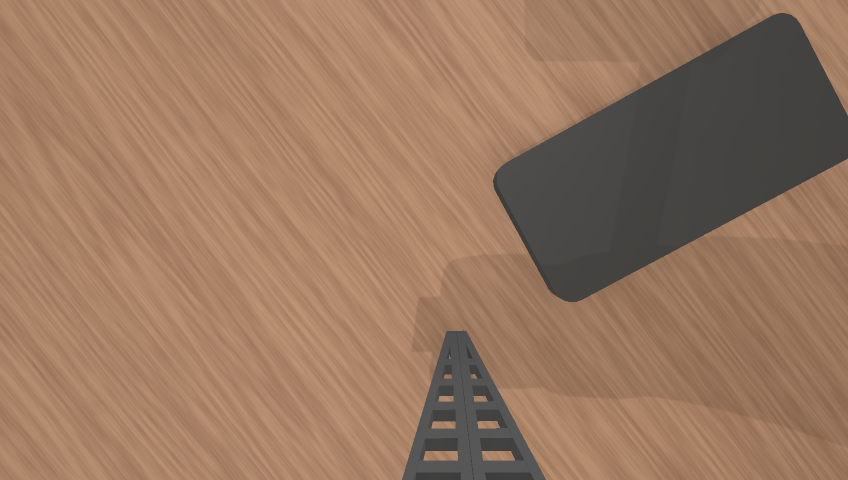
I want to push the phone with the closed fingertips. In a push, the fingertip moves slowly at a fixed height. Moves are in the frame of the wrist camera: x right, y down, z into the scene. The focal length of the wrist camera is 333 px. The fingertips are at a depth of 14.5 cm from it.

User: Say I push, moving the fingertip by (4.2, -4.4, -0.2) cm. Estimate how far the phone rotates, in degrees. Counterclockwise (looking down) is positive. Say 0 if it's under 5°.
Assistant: 0
